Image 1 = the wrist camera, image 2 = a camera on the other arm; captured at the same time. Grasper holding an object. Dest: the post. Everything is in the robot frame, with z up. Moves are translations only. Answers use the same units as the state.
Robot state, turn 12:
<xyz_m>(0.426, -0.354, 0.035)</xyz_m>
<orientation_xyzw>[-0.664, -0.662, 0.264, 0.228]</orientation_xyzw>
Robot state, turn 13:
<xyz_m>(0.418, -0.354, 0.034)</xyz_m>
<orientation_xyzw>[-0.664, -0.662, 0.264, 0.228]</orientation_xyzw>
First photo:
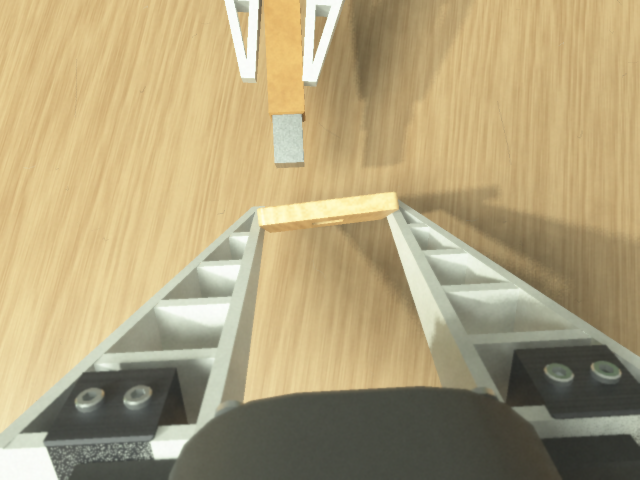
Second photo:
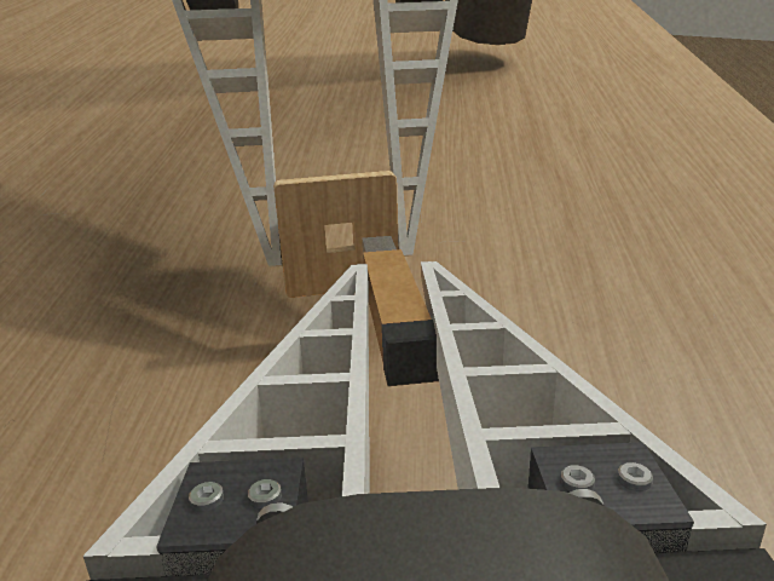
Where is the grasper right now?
(0.418, -0.354, 0.034)

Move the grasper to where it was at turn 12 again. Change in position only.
(0.008, 0.000, 0.001)

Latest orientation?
[-0.664, -0.662, 0.264, 0.228]
